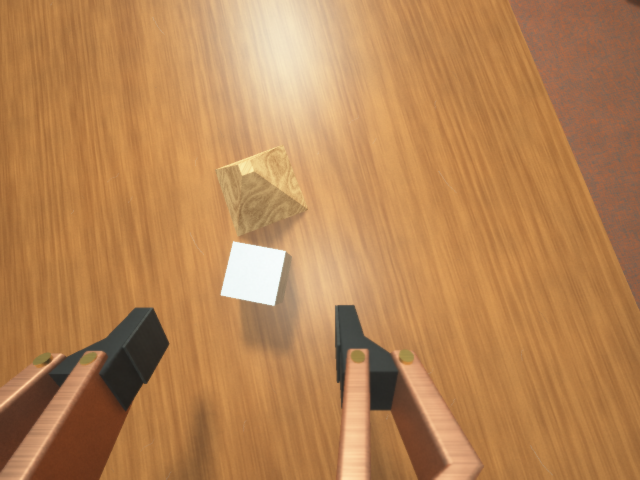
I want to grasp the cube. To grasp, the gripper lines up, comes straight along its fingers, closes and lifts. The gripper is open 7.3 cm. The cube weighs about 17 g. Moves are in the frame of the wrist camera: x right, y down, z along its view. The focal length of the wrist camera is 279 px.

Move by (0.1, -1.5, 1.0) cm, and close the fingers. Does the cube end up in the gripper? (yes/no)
no

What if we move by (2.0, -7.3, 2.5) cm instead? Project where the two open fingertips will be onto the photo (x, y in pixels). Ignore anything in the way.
(228, 168) and (372, 165)

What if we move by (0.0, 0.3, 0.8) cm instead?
(172, 326) and (334, 325)

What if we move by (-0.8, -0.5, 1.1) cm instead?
(158, 308) and (316, 306)

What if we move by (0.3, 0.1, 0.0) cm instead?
(169, 329) and (342, 327)

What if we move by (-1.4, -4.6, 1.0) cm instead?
(143, 219) and (302, 216)

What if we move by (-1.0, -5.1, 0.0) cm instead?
(138, 206) and (310, 202)

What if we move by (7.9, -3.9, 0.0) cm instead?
(349, 235) and (524, 232)
